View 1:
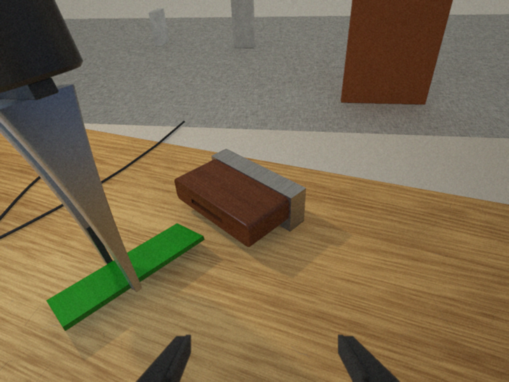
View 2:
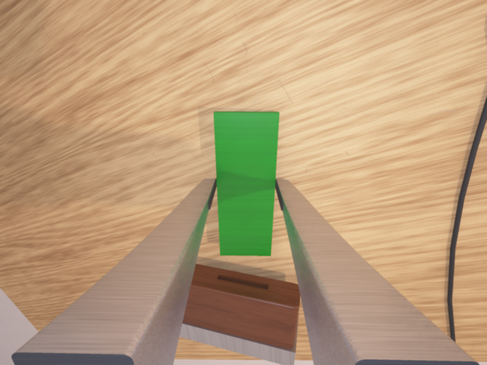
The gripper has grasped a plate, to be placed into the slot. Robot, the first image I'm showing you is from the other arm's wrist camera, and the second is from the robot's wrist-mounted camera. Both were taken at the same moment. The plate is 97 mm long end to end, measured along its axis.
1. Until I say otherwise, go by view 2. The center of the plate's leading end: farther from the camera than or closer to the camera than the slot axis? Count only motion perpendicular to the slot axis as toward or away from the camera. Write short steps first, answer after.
View 2: tip at (245, 254), slot at (242, 281)
View 1: tip at (190, 230), slot at (206, 210)
Let g be the gap along the axis, d the offset away from view 2's camera, and s the offset to the right in view 2
s ≈ 1.9 mm
In view 2 it looks 17.6 mm out along the axis: 0.69 g + 0.72 d - 0.01 s = 17.6
In view 1 it looks 6.9 mm across the axis (down is positive): 0.87 d - 0.49 s = 6.9
Solving: g = 16.1 mm, d = 9.0 mm
=> farther
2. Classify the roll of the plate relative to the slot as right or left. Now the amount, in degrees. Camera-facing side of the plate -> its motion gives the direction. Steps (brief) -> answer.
Across its tip, its midline runs from (220, 254) to (270, 254)
Matched to the slot, that would run from (221, 250) to (270, 258)
So it's rolled about 14° right
=> 14° right
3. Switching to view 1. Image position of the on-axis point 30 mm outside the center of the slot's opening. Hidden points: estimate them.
(172, 230)
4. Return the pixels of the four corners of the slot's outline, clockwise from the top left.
(191, 198), (221, 219), (222, 223), (191, 202)
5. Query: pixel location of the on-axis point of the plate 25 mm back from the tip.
(161, 249)
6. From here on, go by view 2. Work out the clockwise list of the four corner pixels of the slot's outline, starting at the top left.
(218, 274), (269, 284), (267, 289), (216, 278)
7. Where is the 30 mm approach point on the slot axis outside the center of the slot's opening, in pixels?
(242, 246)
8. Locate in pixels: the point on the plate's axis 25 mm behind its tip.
(245, 224)
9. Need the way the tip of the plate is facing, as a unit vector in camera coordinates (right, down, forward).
[0.00, 0.90, 0.43]
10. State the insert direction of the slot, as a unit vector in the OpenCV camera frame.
[0.00, 0.90, 0.43]
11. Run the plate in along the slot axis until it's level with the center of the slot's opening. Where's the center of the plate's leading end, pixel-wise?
(245, 272)
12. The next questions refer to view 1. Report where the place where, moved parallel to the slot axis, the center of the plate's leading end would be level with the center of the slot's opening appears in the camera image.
(207, 220)
